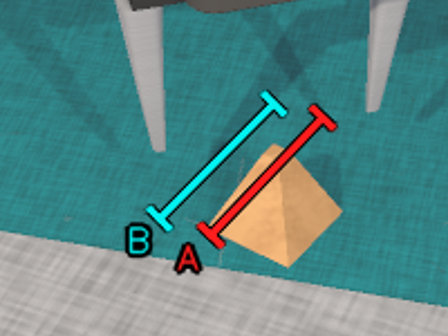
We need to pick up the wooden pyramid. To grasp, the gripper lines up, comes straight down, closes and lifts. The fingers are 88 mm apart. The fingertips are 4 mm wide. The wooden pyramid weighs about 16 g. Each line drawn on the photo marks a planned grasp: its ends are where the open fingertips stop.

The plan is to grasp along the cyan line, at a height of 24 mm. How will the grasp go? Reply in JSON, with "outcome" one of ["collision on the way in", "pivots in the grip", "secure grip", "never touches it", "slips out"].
{"outcome": "never touches it"}
